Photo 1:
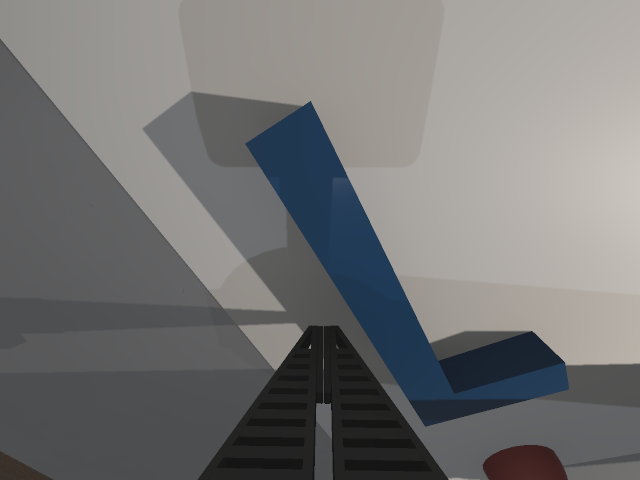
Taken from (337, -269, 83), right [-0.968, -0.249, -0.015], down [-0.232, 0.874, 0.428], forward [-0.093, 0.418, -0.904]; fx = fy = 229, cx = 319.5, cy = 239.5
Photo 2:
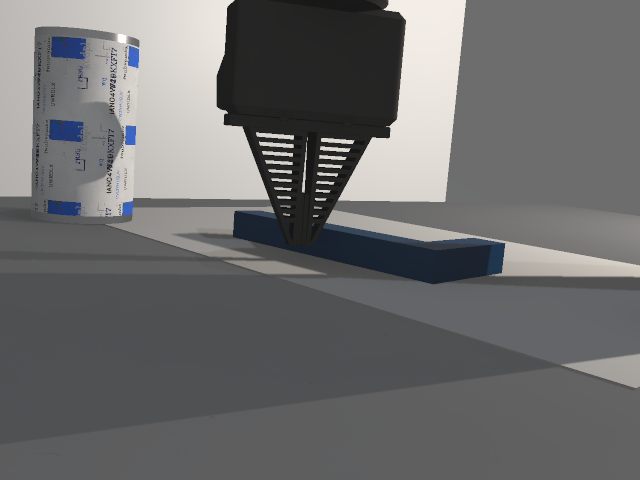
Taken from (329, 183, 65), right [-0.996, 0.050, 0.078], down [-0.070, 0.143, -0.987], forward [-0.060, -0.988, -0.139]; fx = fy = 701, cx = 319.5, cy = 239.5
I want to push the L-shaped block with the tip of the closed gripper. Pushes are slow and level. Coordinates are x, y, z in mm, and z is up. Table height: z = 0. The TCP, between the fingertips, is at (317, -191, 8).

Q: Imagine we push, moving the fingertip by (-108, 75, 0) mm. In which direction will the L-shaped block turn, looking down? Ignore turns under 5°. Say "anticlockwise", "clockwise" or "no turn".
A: no turn

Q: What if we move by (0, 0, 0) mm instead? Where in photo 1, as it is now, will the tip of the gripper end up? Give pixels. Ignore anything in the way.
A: (323, 330)
